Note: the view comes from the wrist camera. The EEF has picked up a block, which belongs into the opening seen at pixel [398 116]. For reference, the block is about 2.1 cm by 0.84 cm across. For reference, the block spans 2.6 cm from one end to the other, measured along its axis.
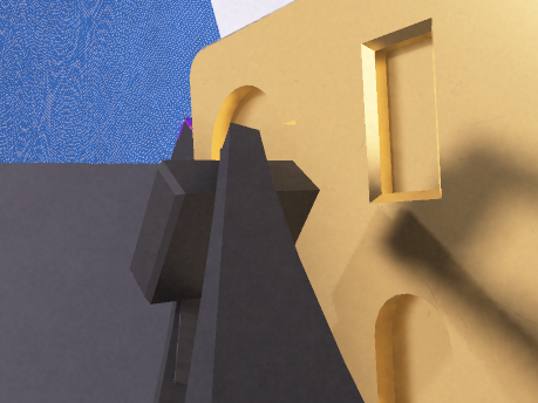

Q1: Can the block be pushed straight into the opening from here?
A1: Not yet. Turn the block 39° counterclockwise, as seen from its rear end. Shift the block 18 mm up in the image and 11 mm closer to the camera. Then slide it straight in.

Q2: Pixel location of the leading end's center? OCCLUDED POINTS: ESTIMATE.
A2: (288, 225)

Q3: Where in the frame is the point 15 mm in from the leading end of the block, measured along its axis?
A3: (212, 230)

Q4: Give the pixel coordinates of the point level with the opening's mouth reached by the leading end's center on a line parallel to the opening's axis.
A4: (351, 221)

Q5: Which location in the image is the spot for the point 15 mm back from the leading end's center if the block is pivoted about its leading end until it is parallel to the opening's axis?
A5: (212, 230)

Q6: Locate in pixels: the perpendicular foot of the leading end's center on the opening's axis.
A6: (331, 112)
